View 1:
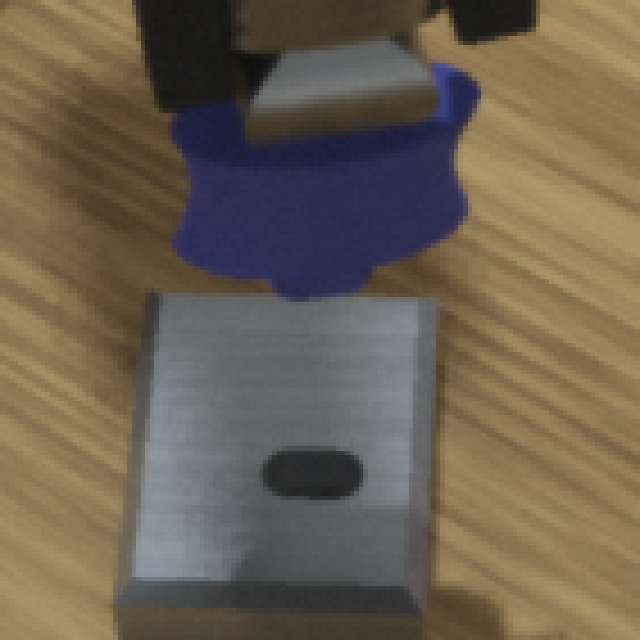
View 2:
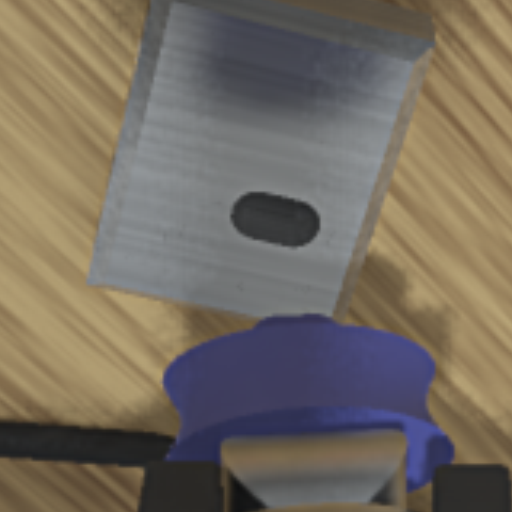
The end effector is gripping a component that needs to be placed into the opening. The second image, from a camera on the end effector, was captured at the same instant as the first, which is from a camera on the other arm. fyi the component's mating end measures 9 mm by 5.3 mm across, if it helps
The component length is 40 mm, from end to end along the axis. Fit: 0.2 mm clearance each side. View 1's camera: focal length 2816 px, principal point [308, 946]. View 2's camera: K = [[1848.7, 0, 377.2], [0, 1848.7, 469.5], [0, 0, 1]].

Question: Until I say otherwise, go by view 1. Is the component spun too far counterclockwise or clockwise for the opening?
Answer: Counterclockwise
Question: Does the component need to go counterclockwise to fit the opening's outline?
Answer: No
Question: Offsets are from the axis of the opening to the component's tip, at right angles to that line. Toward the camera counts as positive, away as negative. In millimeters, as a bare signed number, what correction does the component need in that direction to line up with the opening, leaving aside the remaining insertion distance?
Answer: 2
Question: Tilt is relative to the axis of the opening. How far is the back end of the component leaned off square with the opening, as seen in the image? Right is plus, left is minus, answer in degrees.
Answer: 3.0°
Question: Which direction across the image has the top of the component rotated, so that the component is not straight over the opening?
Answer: Right
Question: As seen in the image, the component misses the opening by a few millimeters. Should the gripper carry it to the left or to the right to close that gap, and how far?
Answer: To the left, 1 mm
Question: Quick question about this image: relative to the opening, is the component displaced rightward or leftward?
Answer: It's displaced rightward.
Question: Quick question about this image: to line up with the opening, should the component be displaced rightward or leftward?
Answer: It should be displaced leftward.
